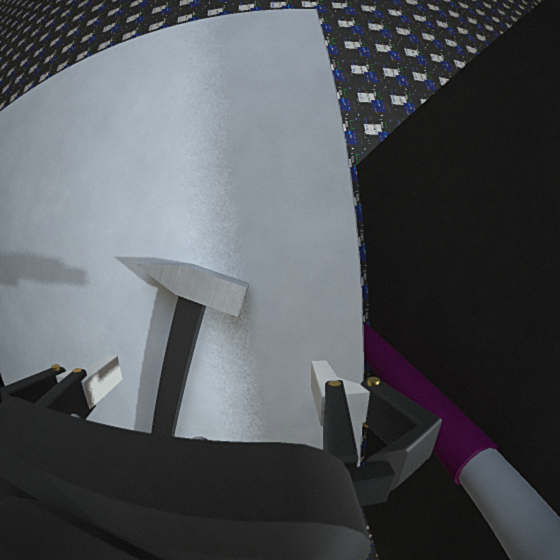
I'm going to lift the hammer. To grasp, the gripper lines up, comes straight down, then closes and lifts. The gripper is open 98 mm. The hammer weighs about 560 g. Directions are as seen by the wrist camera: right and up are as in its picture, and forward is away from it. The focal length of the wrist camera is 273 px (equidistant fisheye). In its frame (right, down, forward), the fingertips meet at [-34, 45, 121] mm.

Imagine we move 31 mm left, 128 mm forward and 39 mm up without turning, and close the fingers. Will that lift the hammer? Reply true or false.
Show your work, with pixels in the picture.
Open fingertips: [161, 287] and [261, 285]
Their height above the table: 10 mm
Way in: clear.
The fingers overlap it by 18 mm from their tips.
Width at the pads: 78 mm
Once gripped, the pads press on it about 15° from head-on.
Weight: about 560 g
Center of mass: [194, 302], 18 mm horizontally from the middle of where it's gripped
The pads can hold that.
Answer: true

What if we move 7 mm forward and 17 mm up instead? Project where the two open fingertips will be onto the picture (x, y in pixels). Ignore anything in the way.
[124, 334] and [310, 337]

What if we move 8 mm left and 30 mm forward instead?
[134, 353] and [291, 357]

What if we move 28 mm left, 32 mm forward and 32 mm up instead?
[107, 300] and [255, 301]

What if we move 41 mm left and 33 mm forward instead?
[97, 347] and [234, 355]
